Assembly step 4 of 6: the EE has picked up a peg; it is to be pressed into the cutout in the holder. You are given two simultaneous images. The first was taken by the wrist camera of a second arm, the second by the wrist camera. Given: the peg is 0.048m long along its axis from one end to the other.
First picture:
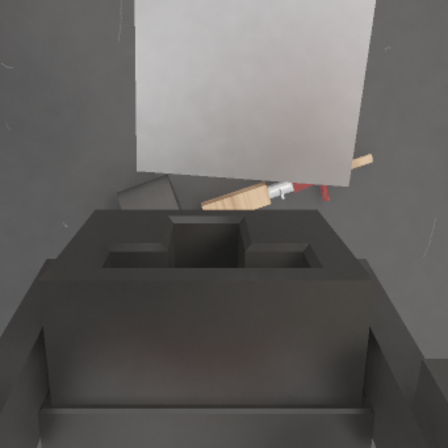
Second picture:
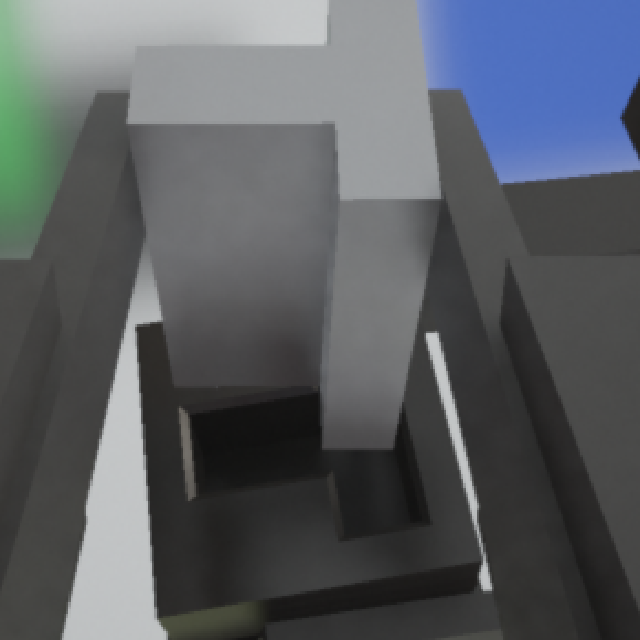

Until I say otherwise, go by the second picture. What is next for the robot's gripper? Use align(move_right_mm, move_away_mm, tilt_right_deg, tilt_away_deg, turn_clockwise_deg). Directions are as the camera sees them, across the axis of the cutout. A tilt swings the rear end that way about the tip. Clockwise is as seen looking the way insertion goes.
align(0.0, -6.1, -5, -2, -8)
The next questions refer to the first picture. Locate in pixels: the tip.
(249, 156)
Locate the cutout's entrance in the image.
(206, 238)
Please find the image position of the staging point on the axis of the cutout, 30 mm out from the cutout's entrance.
(206, 15)
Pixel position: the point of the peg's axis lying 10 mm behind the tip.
(254, 82)
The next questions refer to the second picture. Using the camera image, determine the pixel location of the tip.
(280, 351)
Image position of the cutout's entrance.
(294, 433)
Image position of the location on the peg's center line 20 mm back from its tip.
(280, 261)
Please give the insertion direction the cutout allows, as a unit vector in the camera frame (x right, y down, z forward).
[0.07, 0.58, 0.81]
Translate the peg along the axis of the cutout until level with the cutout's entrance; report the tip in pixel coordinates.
(287, 390)
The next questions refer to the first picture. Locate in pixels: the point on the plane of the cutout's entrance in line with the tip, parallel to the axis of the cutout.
(246, 237)
